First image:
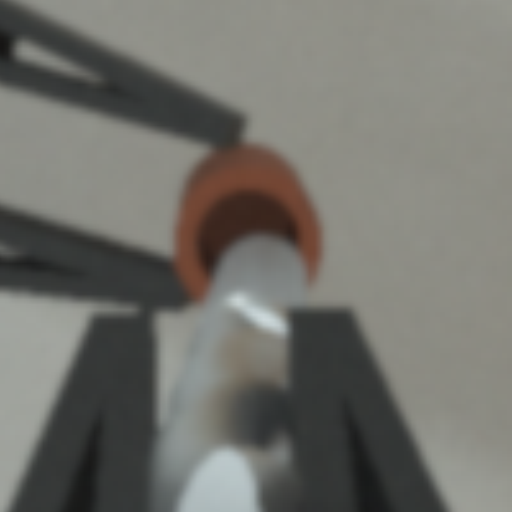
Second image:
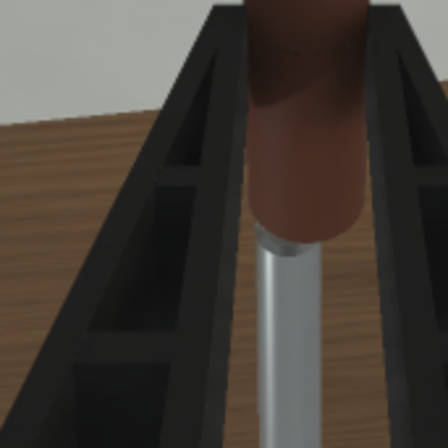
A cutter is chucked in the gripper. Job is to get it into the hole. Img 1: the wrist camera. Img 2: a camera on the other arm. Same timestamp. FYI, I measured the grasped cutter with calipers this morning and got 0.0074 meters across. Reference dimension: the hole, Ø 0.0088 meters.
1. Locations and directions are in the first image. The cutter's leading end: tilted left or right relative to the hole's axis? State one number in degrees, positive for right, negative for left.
2
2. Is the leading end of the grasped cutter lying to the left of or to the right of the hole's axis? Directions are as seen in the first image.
Right
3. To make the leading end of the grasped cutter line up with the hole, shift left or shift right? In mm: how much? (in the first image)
Left, 1.0 mm
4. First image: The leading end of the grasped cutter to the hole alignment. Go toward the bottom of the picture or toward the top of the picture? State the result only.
Up
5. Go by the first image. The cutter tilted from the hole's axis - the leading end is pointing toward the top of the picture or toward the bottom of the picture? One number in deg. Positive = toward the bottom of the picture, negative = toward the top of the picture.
1
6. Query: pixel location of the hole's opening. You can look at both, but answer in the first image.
(248, 243)
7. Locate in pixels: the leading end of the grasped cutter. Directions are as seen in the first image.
(262, 282)
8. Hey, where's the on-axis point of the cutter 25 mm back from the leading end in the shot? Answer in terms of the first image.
(254, 322)
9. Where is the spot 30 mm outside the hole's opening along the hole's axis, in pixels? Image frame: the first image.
(254, 288)
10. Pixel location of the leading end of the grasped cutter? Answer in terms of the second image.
(288, 223)
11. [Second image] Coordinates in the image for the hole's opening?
(306, 192)
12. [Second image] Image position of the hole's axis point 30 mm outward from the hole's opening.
(306, 383)
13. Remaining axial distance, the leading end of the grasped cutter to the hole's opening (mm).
6.4 mm
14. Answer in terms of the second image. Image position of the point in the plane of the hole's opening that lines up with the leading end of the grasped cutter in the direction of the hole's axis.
(287, 180)
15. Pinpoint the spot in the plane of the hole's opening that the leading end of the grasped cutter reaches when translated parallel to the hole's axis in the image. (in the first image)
(260, 273)
